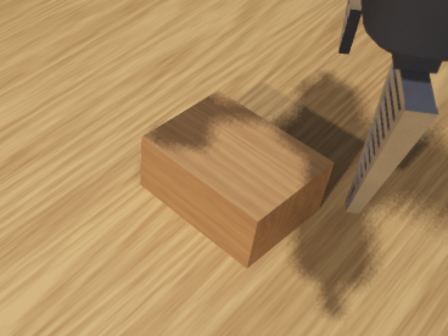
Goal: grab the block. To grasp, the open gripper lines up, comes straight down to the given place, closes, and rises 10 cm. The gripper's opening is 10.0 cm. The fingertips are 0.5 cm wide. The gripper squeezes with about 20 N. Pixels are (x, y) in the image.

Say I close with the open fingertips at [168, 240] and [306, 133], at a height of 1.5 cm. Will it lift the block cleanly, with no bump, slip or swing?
Yes.
